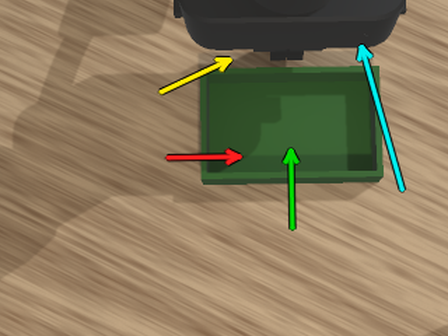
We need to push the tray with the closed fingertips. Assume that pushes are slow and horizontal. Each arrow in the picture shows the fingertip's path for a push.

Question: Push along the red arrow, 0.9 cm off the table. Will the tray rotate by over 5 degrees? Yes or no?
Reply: Yes
